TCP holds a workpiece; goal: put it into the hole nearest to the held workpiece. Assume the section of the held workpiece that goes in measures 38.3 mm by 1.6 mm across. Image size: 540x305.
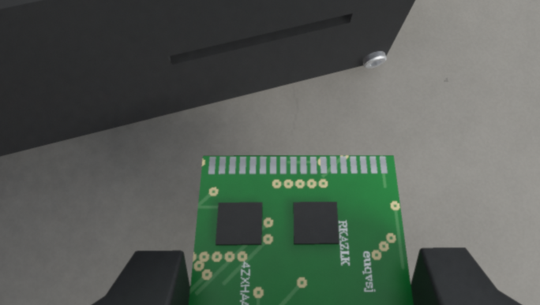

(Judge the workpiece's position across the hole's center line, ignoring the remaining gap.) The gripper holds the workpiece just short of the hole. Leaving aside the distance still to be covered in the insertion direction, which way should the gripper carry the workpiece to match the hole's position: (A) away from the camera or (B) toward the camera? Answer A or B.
B
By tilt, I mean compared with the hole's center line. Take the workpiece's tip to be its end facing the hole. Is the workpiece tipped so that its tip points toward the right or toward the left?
Its tip points toward the right.
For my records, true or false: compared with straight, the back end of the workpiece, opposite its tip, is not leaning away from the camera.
True
